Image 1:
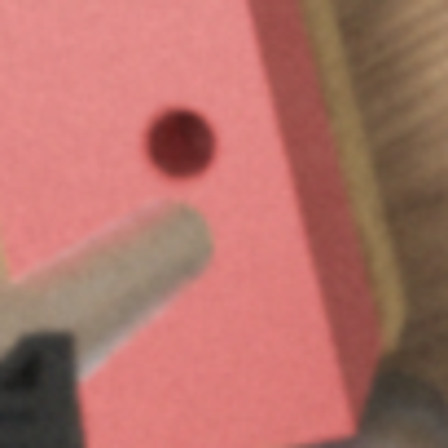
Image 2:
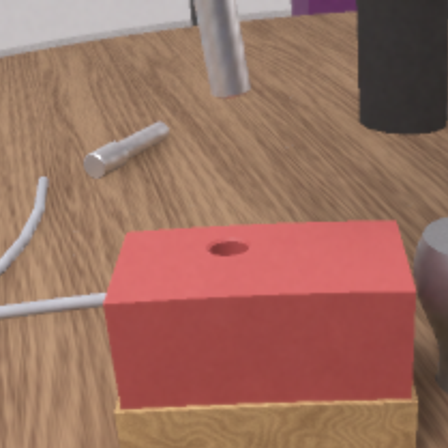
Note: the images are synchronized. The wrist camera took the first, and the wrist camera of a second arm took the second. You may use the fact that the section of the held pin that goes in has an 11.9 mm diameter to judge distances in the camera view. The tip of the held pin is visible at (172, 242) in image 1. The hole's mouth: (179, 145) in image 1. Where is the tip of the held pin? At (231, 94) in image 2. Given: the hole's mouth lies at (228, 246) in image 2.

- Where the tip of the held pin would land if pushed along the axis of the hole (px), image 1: (258, 150)
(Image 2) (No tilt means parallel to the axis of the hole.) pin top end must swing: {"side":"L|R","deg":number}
{"side":"R","deg":5.4}
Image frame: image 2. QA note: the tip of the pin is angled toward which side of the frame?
Right
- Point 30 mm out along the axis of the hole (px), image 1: (115, 198)
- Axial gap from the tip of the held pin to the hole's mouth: 46.0 mm
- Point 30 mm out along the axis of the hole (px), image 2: (221, 156)
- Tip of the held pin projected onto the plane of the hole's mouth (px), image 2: (241, 229)
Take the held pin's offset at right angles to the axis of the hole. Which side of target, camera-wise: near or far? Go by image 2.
Far.
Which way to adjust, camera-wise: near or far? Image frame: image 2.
Near.
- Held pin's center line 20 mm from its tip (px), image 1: (110, 286)
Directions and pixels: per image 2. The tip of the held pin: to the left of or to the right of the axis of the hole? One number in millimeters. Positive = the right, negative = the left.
+4.5
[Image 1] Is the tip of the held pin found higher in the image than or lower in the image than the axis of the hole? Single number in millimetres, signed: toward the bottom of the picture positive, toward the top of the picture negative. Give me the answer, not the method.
+0.5
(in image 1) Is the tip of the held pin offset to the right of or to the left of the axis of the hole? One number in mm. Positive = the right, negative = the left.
+13.4
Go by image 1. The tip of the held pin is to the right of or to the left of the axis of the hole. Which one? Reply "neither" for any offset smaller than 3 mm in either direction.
Right
